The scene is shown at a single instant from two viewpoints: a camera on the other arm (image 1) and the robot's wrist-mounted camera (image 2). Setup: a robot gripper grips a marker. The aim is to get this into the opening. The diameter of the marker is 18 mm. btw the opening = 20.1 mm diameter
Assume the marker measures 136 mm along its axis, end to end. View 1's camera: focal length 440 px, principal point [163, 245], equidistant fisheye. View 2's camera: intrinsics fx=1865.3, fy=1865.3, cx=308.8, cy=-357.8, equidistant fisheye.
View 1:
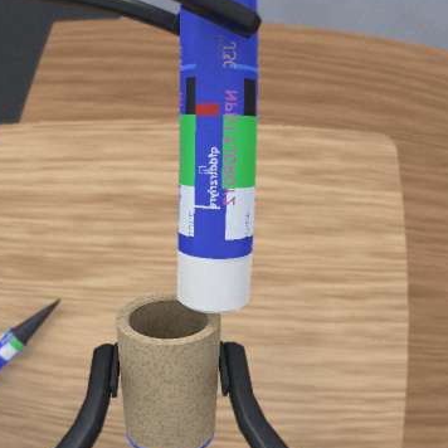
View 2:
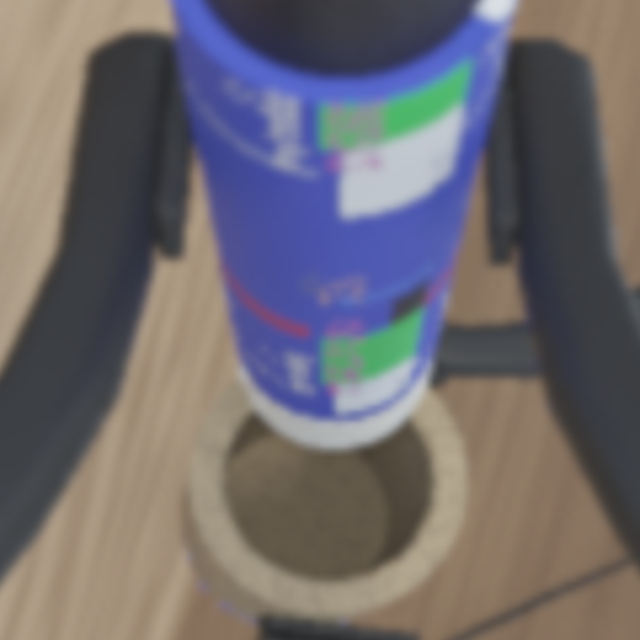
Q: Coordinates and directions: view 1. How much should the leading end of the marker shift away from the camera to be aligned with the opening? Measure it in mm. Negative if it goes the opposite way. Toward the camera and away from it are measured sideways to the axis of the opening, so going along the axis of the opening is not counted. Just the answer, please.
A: -2
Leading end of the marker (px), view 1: [213, 300]
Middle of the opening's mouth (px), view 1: [168, 316]
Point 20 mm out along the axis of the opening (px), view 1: [167, 241]
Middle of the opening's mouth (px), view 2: [329, 479]
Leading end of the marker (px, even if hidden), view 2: [334, 358]
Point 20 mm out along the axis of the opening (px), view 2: [352, 450]
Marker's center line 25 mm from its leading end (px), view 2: [335, 291]
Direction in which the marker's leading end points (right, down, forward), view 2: [0.01, 0.57, 0.82]
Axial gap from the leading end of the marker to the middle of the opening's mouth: 4 mm
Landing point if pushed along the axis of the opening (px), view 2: [330, 365]
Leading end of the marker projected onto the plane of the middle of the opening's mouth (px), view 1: [212, 313]
